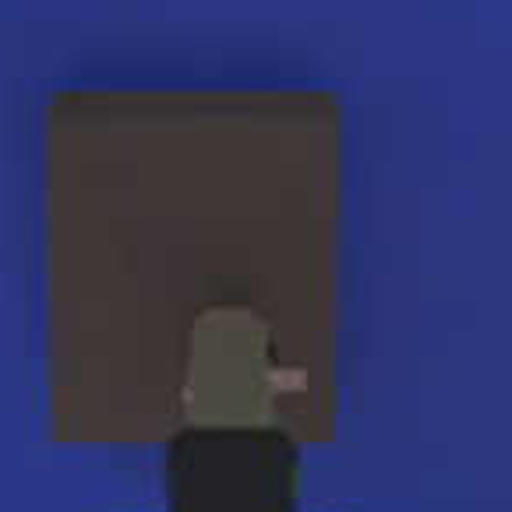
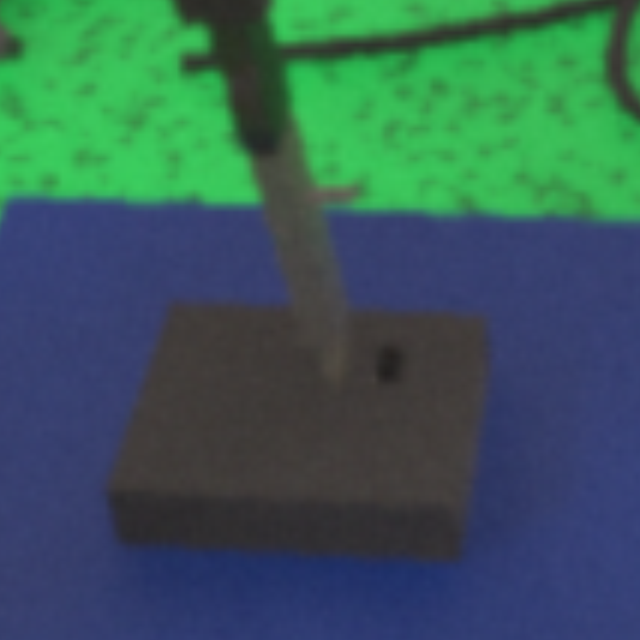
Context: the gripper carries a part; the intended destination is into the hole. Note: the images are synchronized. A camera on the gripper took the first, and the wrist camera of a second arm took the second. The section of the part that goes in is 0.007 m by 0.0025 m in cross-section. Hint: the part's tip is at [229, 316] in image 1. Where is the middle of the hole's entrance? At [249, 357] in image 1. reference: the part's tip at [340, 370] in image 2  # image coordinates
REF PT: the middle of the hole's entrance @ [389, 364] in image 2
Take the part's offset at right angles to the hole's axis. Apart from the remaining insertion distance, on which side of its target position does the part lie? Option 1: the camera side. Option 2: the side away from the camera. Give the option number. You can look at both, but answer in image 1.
1
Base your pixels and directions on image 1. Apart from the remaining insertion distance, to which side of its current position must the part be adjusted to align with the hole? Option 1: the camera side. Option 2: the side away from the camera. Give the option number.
2
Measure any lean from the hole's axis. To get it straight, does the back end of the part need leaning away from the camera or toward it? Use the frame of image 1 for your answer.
Away from the camera
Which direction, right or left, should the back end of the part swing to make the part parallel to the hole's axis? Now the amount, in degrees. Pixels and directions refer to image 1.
Left, 1°
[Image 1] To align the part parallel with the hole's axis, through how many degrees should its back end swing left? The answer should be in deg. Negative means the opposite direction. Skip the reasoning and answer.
1
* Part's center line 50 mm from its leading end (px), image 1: [231, 478]
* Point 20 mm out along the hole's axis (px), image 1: [250, 436]
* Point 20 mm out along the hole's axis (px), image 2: [380, 258]
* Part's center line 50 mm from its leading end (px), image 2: [255, 81]
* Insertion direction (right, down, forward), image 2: [0.01, 0.74, 0.67]
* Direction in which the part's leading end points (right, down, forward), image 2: [0.15, 0.75, 0.64]
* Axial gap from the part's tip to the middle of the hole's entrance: 0.9 mm
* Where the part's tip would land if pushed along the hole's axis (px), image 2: [341, 374]
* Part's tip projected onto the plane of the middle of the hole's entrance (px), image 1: [229, 313]
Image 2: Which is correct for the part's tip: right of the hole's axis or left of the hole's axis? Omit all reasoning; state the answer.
Left
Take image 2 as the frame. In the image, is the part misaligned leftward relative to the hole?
Yes
